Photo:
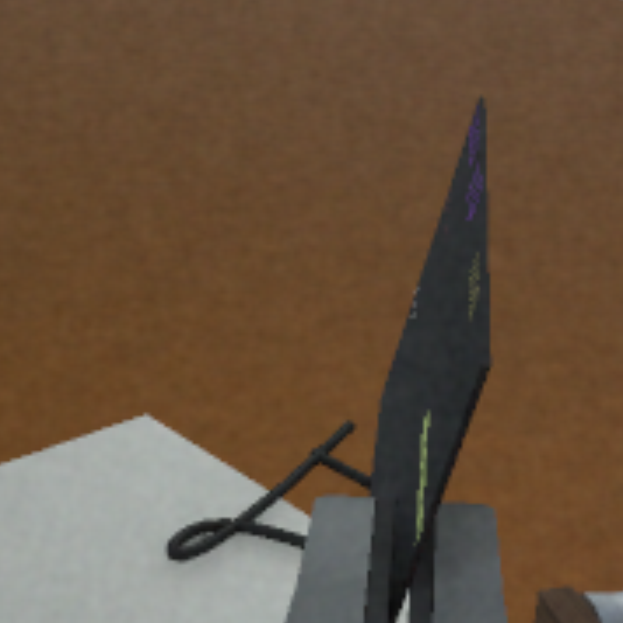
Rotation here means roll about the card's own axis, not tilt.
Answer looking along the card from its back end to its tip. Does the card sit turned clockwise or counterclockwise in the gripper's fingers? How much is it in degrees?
13° clockwise

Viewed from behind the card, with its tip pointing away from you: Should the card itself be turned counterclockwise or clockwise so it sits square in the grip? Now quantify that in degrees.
13° counterclockwise
